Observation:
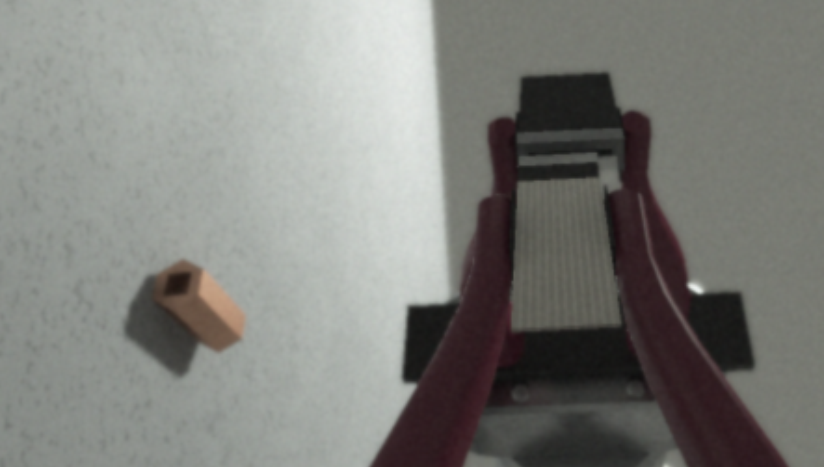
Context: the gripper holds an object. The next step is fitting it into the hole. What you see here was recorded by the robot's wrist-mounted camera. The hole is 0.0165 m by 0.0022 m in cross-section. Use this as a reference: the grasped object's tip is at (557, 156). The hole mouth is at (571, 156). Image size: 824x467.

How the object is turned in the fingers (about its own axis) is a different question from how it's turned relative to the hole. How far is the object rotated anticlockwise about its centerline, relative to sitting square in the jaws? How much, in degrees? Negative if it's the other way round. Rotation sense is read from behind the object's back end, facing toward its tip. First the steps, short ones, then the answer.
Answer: Across its tip, its midline runs from (519, 159) to (596, 154)
Square in the fingers, that would run from (519, 158) to (596, 155)
So it's rolled about 1° anticlockwise
Answer: 1

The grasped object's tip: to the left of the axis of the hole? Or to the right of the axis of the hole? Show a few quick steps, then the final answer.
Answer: Tip at (557, 156), hole at (571, 156)
Gap along the axis ≈ 2.1 mm
Pushed straight in, it lands at (557, 152)
Its miss has a component of 13.1 px to the left
Scale that way ≈ 5.03 px/mm
Offset = 13.1 / 5.03 = 2.6 mm
Answer: left

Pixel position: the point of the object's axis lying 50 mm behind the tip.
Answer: (565, 314)

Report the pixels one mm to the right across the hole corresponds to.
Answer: 5.0

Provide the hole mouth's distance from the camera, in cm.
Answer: 17.0 cm

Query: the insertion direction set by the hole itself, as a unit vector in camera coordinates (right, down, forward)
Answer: [0.01, -0.38, 0.93]

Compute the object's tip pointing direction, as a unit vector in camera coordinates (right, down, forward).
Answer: [0.01, -0.38, 0.93]

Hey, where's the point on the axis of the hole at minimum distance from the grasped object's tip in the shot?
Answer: (571, 161)
